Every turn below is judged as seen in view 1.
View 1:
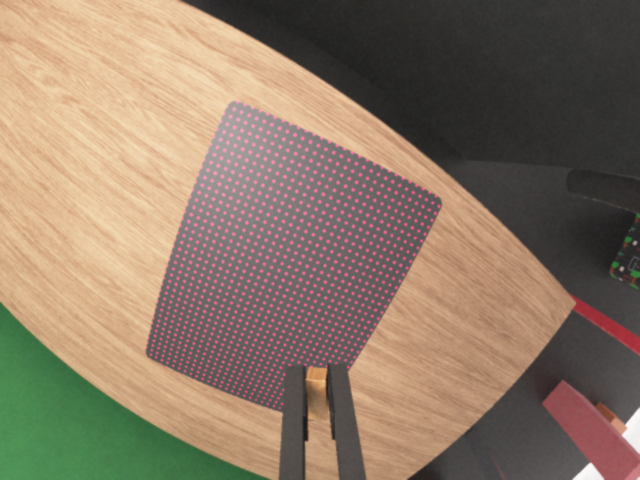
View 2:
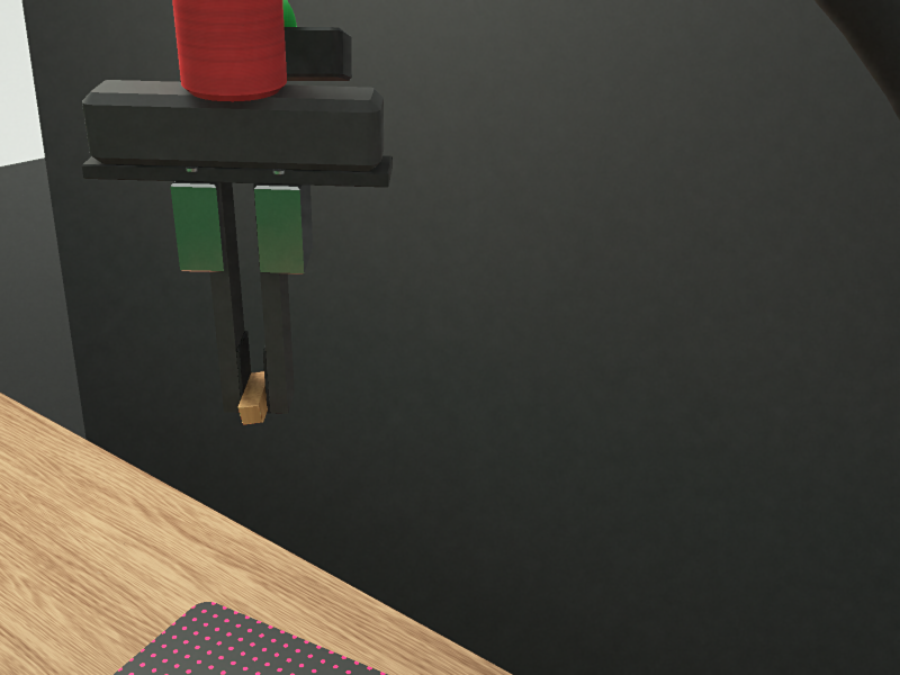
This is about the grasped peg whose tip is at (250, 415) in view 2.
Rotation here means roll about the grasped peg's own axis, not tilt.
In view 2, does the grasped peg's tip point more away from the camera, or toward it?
toward
